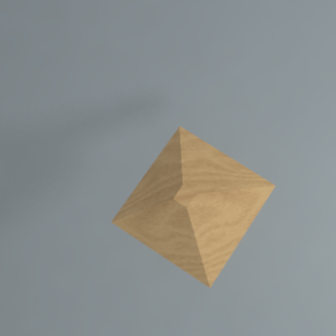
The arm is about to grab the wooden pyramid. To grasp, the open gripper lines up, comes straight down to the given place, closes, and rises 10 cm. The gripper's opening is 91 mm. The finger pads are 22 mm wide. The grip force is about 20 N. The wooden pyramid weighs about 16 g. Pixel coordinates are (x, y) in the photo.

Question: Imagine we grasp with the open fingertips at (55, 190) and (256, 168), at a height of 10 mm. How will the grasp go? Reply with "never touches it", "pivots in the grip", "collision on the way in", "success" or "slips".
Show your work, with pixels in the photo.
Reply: Way in: clear.
The fingers overlap it by 12 mm from their tips.
They meet a corner or a slope.
That's too steep for friction to hold.
Answer: slips
